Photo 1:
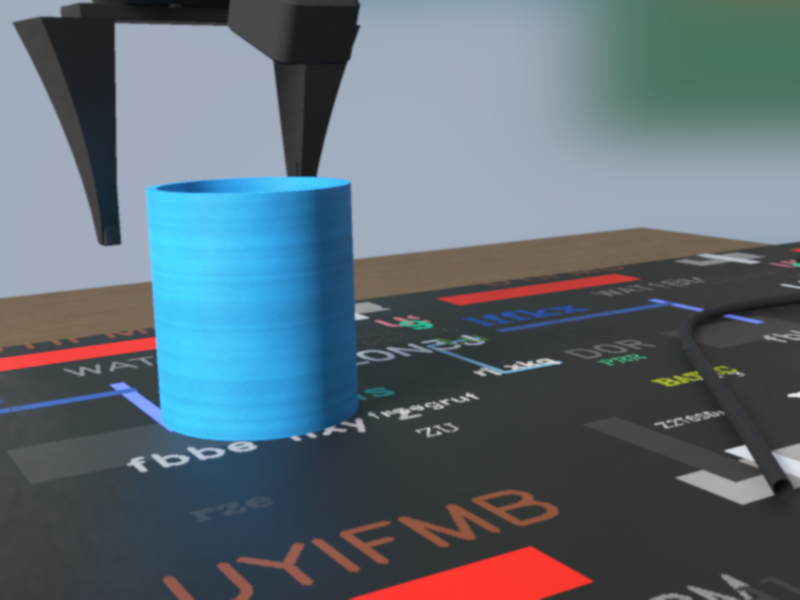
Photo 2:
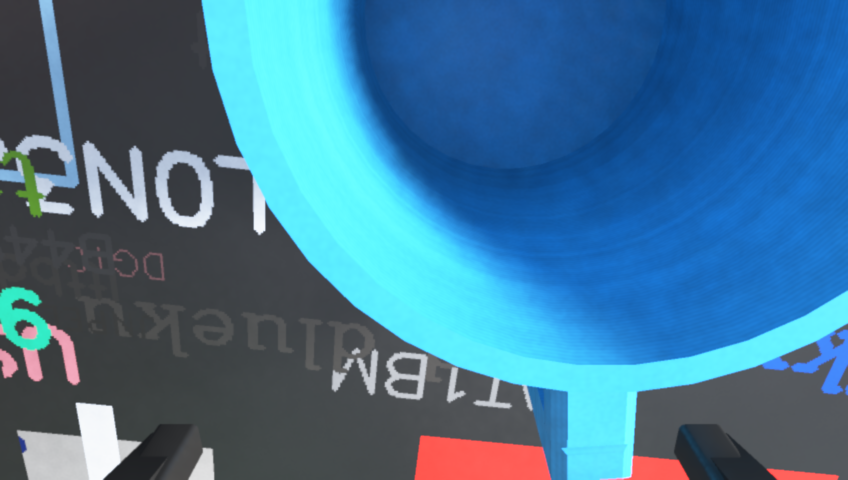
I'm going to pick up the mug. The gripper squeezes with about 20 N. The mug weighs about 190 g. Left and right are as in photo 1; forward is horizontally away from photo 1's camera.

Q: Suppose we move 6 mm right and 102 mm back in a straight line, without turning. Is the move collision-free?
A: No.
